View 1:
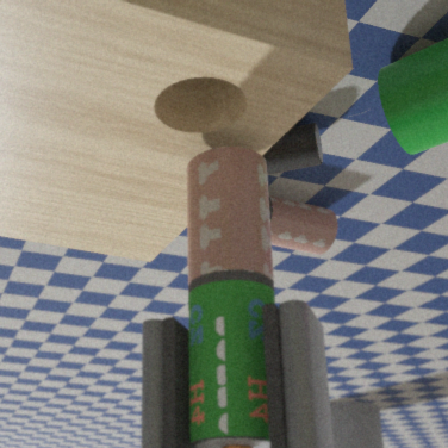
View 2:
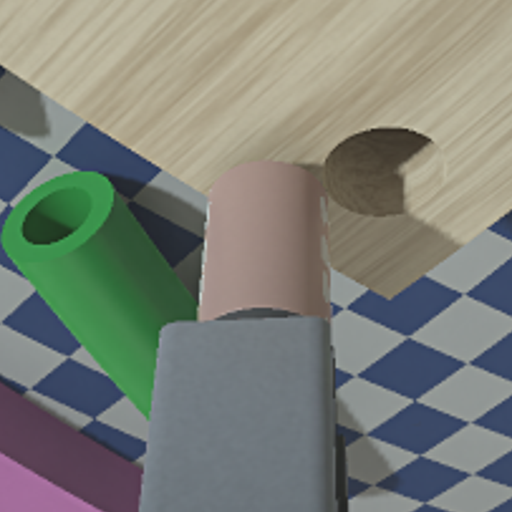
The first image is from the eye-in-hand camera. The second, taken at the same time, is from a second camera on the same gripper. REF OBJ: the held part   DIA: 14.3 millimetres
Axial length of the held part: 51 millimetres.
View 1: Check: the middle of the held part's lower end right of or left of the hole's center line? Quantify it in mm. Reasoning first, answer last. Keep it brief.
Tip at x=226, y=166, hole at x=200, y=106
Gap along the axis ≈ 3.5 mm
Pushed straight in, it lands at x=225, y=149
Its miss has a component of 24.0 px right
Scale that way ≈ 5.81 px/mm
Offset = 24.0 / 5.81 = 4.1 mm
So: Right, 4.1 mm
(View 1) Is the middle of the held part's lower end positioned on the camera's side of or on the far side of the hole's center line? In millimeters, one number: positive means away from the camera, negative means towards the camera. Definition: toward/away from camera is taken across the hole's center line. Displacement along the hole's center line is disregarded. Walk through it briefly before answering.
View 1: tip at x=226, y=166, hole at x=200, y=106
View 2: tip at x=268, y=200, hole at x=384, y=173
Let g be the gap along the axis, d the offset away from view 1's camera, and s the offset to the right in view 1
s ≈ 4.1 mm
In view 1 it looks 10.7 mm out along the axis: 0.81 g + 0.58 d - 0.01 s = 10.7
In view 2 it looks -14.2 mm across the axis (right is positive): -0.95 d - 0.32 s = -14.2
Solving: g = 3.5 mm, d = 13.6 mm
So: 13.6
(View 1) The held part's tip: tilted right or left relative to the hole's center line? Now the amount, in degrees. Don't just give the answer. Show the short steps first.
Tip at x=226, y=166
30 mm back along its center line: x=232, y=324
If it were straight, that would be at x=232, y=324
The difference has a component of 0.0 px left
At about 6.14 px/mm, that's 0.0 / 6.14 = 0.0 mm
Its rear end leans asin(0.0 / 30) = 0° that way
So: 0 deg
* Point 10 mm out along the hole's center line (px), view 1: x=201, y=158
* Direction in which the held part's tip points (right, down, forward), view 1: [0.02, -0.93, 0.37]
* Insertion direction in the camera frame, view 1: [0.02, -0.93, 0.37]
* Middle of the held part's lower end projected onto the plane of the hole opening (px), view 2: x=268, y=181
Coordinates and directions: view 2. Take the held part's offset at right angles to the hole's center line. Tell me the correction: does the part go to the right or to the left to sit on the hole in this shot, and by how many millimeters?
To the right, 14.2 millimeters
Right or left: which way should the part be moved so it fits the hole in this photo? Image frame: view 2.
right
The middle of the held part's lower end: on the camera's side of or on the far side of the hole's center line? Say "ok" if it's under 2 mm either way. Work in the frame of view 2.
ok
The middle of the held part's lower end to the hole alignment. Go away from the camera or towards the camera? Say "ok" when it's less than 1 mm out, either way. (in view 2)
ok
